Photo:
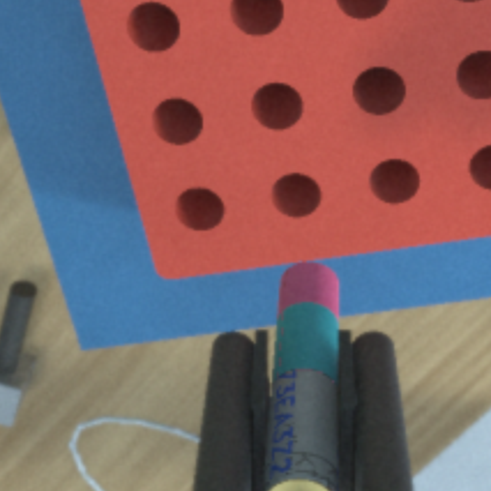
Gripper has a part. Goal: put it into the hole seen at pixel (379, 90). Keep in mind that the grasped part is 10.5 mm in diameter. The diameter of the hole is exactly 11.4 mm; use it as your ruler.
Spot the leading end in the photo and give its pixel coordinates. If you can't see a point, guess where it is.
(309, 283)
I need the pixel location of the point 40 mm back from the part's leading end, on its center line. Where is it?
(300, 478)
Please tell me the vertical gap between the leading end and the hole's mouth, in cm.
4.5 cm
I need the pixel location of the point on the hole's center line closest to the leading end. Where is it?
(388, 198)
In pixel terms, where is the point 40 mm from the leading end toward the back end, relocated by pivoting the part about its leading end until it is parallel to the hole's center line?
(299, 456)
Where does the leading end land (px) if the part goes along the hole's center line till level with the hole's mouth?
(316, 162)
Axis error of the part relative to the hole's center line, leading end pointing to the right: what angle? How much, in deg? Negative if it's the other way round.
0
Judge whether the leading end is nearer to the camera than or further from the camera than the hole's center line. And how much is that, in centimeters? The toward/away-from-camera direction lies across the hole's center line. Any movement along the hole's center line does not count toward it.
further, 1.7 cm
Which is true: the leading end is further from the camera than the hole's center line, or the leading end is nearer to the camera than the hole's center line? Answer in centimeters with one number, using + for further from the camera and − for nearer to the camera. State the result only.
1.7
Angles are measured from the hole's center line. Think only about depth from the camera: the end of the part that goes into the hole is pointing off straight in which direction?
Toward the camera
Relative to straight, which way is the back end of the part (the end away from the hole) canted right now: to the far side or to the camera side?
Far side
